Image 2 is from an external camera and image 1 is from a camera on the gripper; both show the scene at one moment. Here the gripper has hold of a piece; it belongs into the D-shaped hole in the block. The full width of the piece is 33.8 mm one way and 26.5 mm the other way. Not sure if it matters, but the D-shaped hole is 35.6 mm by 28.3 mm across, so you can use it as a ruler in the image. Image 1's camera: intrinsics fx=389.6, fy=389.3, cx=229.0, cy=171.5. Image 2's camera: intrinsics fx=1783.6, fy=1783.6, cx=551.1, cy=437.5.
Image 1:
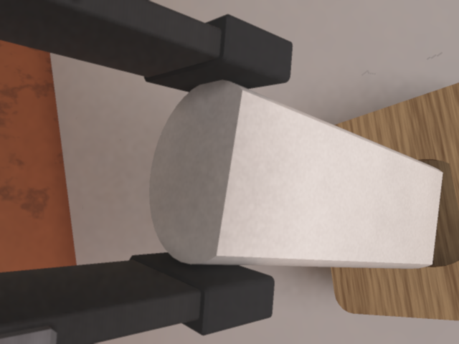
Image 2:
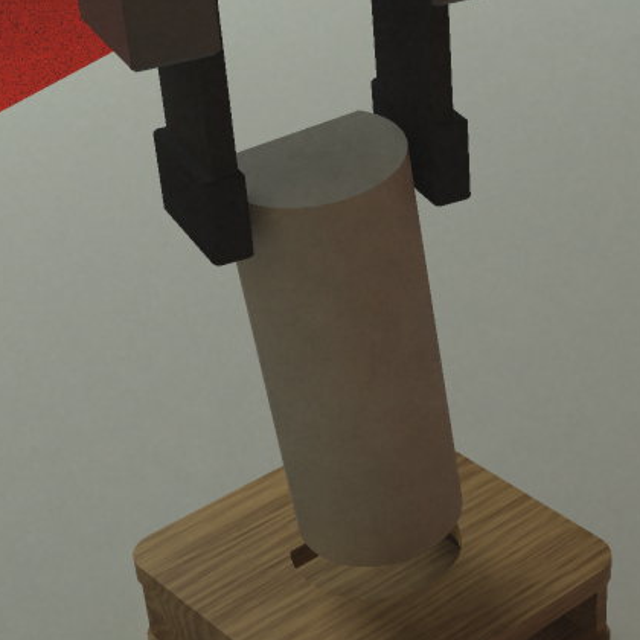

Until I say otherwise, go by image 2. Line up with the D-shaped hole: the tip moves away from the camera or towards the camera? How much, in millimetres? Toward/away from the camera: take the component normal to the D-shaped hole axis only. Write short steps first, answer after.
Image 2: tip at (379, 509), D-shaped hole at (376, 543)
Image 1: tip at (405, 214), D-shaped hole at (423, 212)
Let g be the gap along the axis, d the offset away from image 2's camera, and s the offset to the right in image 2
s ≈ 1.3 mm
In image 2 it looks 6.8 mm out along the axis: 0.79 g + 0.61 d = 6.8
In image 1 it looks 5.2 mm out along the axis: 0.37 g - 0.8 d + 0.47 s = 5.2
Solving: g = 9.6 mm, d = -1.3 mm
So: 1.3 mm away
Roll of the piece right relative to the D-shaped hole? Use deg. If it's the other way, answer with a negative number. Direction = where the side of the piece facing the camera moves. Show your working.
Across its tip, its midline runs from (305, 542) to (452, 477)
Matched to the D-shaped hole, that would run from (316, 552) to (440, 468)
So it's rolled about 14° left
So: -14
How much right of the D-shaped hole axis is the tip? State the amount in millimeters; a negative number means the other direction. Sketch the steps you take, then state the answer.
Tip at (379, 509), D-shaped hole at (376, 543)
Gap along the axis ≈ 9.6 mm
Pushed straight in, it lands at (382, 546)
Its miss has a component of 6.3 px right
Scale that way ≈ 4.86 px/mm
Offset = 6.3 / 4.86 = 1.3 mm
So: 1.3
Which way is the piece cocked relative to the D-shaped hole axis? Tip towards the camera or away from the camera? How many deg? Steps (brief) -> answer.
If it were straight, the piece would be seen about 53° from end-on
It's seen about 49° from end-on
Its tail end leans 53 - 49 = 4° towards the camera, so its tip points away from the camera
So: 4° away
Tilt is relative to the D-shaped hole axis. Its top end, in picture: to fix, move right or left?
right
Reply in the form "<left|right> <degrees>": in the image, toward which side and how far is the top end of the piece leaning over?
left 5
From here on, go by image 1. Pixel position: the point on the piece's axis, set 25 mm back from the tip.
(363, 205)
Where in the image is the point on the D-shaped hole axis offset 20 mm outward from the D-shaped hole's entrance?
(395, 212)
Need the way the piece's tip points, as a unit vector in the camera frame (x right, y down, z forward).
[0.75, 0.17, 0.64]
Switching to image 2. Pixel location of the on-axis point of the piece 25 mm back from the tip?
(361, 413)
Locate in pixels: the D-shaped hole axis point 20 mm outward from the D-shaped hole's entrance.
(369, 465)
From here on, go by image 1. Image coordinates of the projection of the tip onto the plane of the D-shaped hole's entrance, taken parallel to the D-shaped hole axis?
(418, 213)
